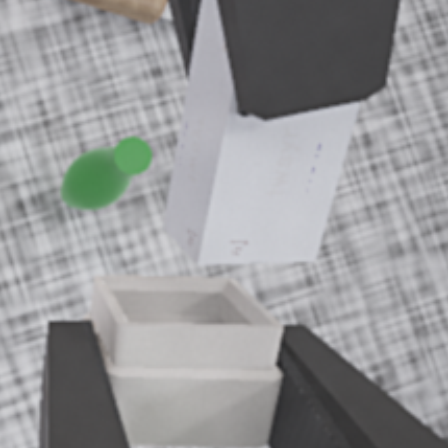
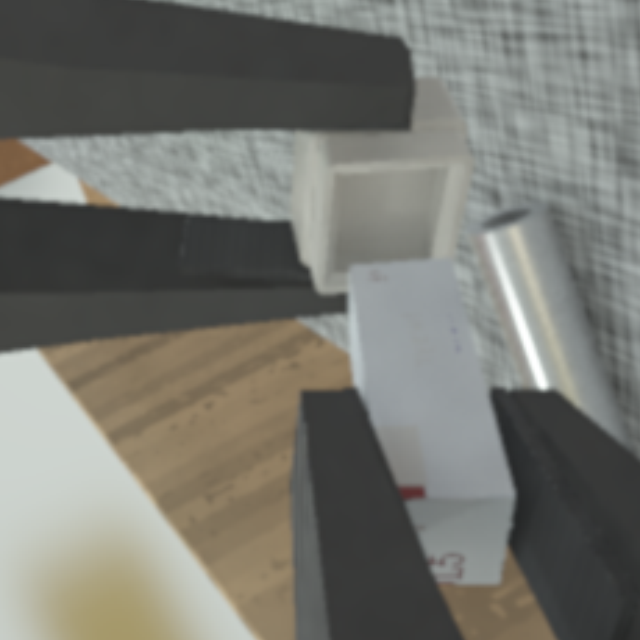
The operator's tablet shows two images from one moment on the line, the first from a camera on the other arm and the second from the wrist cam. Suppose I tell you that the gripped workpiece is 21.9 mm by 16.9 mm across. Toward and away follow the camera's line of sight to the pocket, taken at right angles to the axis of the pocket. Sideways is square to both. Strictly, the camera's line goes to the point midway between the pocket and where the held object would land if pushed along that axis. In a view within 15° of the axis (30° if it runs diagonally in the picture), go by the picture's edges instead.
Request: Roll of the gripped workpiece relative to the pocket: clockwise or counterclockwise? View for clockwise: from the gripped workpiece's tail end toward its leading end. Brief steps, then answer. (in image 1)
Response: Across its leading end, its midline runs from (179,245) to (290,243)
Matched to the pocket, that would run from (177,243) to (292,245)
So it's rolled about 6° counterclockwise
So: counterclockwise
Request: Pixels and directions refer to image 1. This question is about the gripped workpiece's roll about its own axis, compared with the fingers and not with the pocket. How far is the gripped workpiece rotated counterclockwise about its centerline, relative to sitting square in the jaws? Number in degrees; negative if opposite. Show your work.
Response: Across its leading end, its midline runs from (179,245) to (290,243)
Square in the fingers, that would run from (176,241) to (294,247)
So it's rolled about 10° counterclockwise
So: +10
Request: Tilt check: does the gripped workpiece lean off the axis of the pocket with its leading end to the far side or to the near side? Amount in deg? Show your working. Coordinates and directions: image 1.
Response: If it were straight, the gripped workpiece would be seen about 73° from end-on
It's seen about 68° from end-on
Its tail end leans 73 - 68 = 5° to the near side, so its leading end points to the far side
So: far side, 5 deg
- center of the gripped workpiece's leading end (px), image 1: (234,244)
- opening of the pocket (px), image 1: (180,299)
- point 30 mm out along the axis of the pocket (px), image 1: (203,149)
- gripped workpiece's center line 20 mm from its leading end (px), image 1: (257,142)
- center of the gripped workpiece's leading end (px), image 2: (397,307)
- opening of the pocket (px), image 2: (390,228)
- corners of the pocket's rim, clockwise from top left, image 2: (345,180), (452,172), (432,273), (334,279)
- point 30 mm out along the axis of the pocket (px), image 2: (432,345)
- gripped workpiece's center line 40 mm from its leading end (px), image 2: (433,491)
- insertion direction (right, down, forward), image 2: [0.02, -0.68, 0.73]
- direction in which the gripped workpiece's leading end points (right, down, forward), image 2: [0.11, -0.69, 0.72]
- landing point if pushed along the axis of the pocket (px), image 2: (383,264)
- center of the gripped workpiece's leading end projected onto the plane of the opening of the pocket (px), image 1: (225,300)
